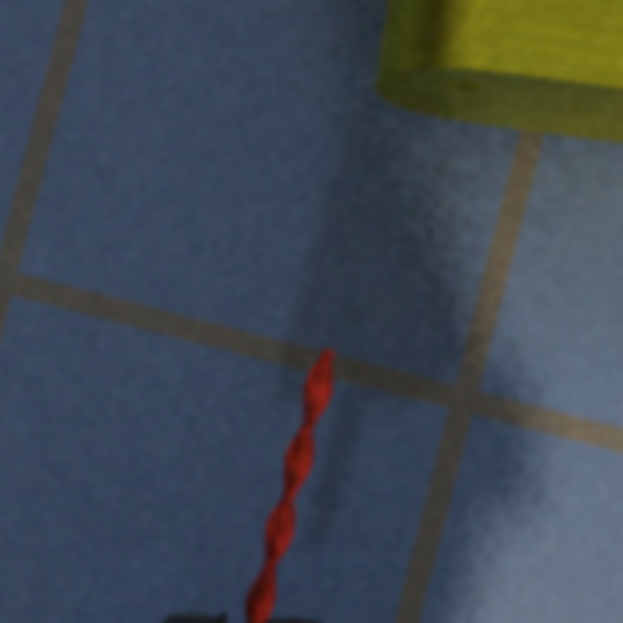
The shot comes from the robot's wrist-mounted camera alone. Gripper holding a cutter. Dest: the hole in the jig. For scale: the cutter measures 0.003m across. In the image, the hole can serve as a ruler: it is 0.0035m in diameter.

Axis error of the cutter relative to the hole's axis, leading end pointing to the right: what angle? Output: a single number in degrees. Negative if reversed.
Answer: 7
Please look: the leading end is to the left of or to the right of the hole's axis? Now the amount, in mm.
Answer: 9.9 mm left
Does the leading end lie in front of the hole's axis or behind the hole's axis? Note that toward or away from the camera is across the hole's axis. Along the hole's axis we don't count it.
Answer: in front
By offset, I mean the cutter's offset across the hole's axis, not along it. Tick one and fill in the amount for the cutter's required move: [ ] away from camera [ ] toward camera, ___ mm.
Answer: Away from camera, 3.0 mm
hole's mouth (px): (463, 85)
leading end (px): (328, 349)
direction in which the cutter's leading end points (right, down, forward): [0.26, -0.96, -0.01]
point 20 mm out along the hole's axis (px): (436, 272)
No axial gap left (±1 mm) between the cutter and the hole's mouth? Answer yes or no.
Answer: no
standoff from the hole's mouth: 29.8 mm
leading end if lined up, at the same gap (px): (423, 364)
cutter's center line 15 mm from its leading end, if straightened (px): (308, 492)
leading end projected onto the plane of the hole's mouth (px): (369, 68)
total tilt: 7 deg
